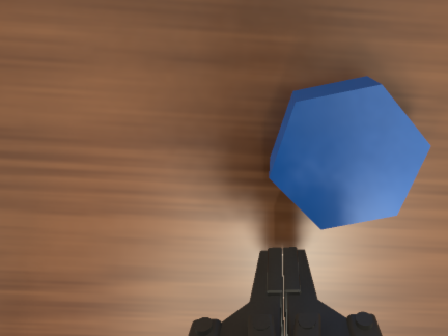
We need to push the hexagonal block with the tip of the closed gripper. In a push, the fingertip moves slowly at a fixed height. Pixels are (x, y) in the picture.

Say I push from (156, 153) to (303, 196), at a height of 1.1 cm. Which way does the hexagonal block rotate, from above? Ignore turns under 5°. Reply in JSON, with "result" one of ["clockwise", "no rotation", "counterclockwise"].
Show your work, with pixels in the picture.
In the picture, it goes mostly right.
The center of mass is at (344, 152).
The push's line passes below the center of mass.
Pushing right, below the center of mass, turns it counterclockwise.
Answer: {"result": "counterclockwise"}
